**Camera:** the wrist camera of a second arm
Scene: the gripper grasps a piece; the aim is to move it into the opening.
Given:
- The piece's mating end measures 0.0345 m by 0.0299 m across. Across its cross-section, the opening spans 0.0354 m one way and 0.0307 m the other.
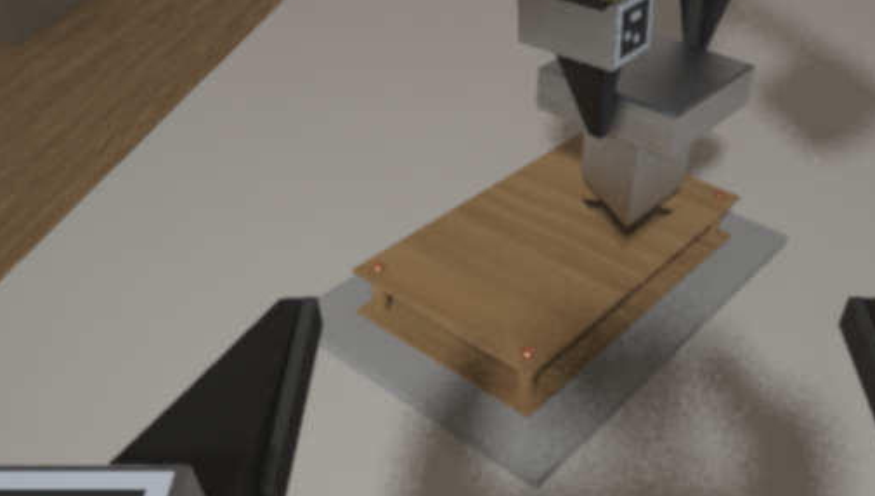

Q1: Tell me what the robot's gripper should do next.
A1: It's lined up and straight, so guide it straight in.
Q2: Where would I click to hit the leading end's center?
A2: (629, 194)
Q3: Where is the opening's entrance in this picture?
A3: (626, 216)
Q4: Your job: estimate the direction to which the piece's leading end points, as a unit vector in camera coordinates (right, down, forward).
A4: [-0.04, 0.78, 0.63]
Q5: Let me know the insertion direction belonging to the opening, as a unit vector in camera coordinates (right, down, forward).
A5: [-0.03, 0.78, 0.63]
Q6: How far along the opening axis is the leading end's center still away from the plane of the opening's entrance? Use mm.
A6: 8.5 mm
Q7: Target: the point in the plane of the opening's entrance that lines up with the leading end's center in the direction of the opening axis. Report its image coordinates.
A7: (626, 215)
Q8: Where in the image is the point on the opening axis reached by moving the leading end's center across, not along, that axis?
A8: (630, 194)
